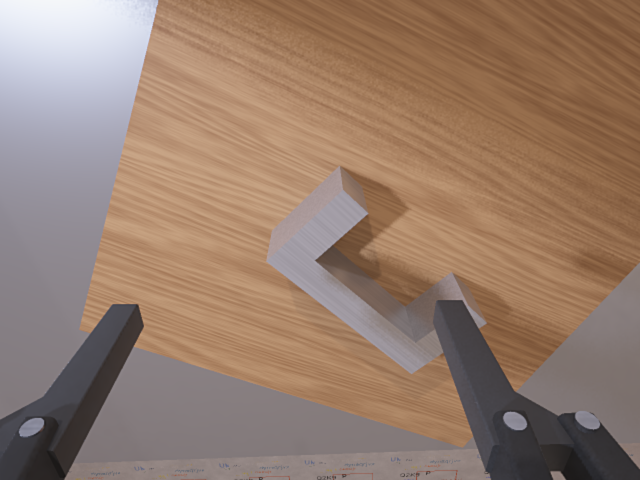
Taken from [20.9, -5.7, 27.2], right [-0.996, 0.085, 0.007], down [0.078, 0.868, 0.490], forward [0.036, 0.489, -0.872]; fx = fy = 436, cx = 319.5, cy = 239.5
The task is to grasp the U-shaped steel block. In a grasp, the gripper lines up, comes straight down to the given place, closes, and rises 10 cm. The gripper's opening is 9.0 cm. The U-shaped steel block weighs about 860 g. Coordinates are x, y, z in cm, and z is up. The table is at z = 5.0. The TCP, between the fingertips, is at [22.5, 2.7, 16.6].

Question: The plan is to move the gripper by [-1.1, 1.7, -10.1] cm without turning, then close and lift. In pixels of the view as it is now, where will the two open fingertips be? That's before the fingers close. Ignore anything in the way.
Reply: [237, 216] and [408, 214]

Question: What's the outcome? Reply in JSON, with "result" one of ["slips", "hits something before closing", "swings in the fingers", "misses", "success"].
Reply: {"result": "swings in the fingers"}
